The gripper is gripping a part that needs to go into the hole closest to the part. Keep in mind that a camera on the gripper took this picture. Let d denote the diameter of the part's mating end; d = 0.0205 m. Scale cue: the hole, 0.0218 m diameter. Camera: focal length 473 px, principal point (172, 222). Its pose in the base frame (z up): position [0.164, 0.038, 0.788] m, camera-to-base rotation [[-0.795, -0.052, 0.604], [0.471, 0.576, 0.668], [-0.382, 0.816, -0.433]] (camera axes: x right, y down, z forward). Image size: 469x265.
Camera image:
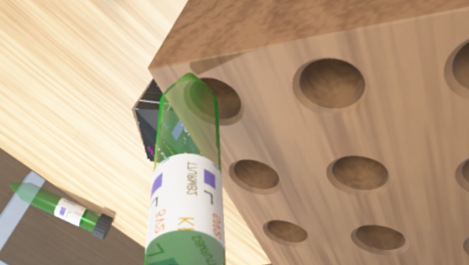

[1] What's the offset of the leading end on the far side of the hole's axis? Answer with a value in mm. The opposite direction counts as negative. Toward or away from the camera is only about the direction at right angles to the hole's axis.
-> -8.2
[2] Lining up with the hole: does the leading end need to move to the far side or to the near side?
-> far side
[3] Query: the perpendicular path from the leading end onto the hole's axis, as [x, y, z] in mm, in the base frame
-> [-2.6, 14.7, 0.0]
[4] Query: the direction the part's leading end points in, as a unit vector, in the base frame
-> [0.42, 0.04, -0.91]
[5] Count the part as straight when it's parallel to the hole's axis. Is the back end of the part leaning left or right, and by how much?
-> Right, 15°
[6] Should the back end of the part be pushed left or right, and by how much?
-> Left, 15°
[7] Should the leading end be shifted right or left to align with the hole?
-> right
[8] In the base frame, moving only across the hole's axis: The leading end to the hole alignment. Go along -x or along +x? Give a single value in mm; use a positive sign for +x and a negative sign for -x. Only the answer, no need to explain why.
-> -2.6
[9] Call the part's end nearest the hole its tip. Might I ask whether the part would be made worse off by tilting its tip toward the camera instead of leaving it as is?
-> No
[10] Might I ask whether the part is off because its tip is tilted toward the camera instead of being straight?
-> No
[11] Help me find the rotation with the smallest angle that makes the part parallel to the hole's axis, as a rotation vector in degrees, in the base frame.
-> [-3, 25, 0]
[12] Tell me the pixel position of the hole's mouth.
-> (213, 102)
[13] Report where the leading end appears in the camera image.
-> (189, 78)
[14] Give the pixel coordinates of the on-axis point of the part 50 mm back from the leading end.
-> (187, 165)
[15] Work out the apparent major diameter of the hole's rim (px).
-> 55 px
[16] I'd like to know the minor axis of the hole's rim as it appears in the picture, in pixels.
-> 37 px
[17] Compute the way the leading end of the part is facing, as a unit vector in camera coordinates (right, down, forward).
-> [0.04, -0.74, 0.67]
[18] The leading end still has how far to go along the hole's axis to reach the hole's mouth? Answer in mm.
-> 2.3 mm
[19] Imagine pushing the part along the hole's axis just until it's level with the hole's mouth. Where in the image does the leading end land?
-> (191, 74)
